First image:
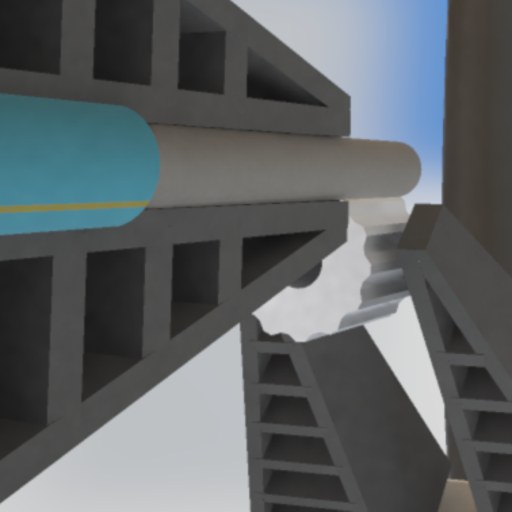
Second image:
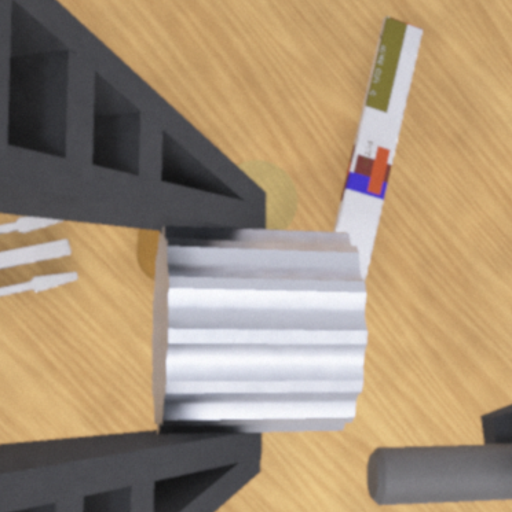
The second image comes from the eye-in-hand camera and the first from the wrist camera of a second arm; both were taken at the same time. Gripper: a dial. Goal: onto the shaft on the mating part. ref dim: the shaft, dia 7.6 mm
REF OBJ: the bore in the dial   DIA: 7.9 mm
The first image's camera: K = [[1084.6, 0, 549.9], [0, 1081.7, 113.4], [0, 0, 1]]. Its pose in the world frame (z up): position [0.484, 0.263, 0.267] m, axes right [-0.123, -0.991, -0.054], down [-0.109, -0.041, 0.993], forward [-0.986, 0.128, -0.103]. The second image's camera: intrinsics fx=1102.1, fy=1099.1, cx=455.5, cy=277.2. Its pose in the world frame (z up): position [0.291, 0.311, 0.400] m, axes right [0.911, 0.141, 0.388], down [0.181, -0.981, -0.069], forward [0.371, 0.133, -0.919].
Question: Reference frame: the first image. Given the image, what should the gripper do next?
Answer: Shift the dial 11.9 mm toward the top of the picture and 20.4 mm to the near side. Then push it straight on.
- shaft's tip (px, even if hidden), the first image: (398,169)
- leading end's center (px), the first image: (298,261)
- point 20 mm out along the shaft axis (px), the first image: (451,169)
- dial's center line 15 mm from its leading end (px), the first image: (344,254)
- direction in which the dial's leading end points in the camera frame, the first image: [-0.27, -0.05, -0.96]
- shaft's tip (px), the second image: (372,476)
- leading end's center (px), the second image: (341,330)
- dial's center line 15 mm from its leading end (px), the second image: (212,329)
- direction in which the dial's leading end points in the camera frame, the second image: [0.94, 0.03, 0.33]
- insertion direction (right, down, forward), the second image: [0.94, 0.03, 0.33]
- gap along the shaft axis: 7.7 mm
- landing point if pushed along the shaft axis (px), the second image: (404,331)
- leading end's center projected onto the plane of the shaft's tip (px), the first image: (271,266)
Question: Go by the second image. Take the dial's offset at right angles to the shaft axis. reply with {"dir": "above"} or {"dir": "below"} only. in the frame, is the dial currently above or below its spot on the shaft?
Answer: {"dir": "above"}
